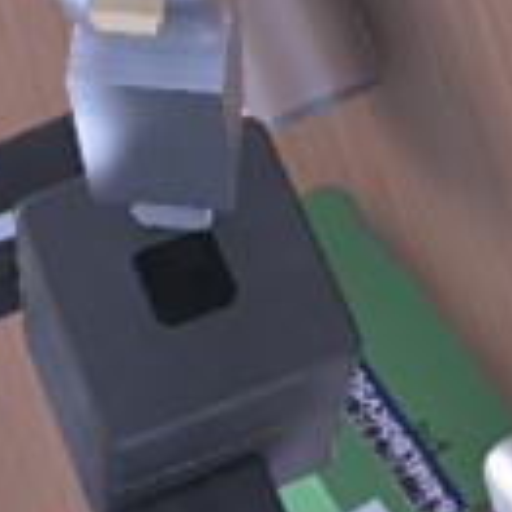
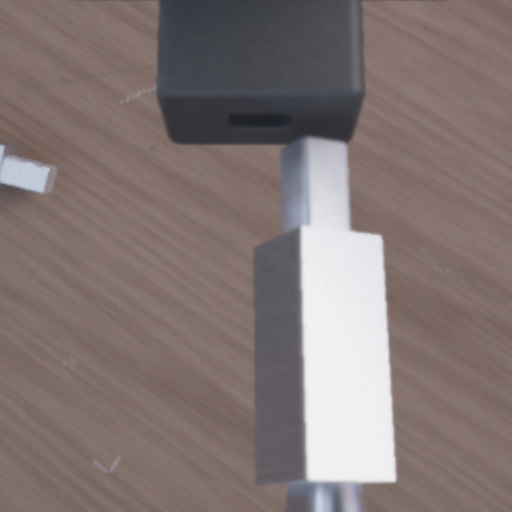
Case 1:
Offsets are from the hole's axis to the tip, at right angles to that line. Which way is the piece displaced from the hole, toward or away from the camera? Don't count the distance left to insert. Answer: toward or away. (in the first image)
away

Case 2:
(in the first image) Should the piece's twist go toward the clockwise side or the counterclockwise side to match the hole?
counterclockwise

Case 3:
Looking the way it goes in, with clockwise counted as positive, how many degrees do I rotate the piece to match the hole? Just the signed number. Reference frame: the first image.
-28

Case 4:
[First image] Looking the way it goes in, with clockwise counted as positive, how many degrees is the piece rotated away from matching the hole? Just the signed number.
+28

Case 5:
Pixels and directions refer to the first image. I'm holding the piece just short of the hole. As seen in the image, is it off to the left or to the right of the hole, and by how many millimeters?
To the left, 1 mm

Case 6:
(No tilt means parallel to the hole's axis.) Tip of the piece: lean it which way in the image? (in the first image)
Left

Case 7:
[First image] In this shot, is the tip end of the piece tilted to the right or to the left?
It's tilted to the right.
